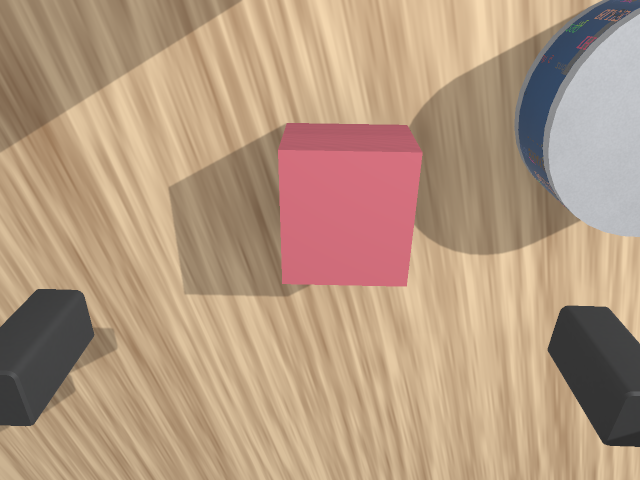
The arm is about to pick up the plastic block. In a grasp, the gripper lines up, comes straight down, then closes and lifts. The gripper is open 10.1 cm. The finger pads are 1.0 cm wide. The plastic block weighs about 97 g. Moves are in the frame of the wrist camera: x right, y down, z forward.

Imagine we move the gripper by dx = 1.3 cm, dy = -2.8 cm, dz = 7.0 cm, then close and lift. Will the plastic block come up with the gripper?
No

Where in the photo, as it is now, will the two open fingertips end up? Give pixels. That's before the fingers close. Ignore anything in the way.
(219, 208) and (494, 217)
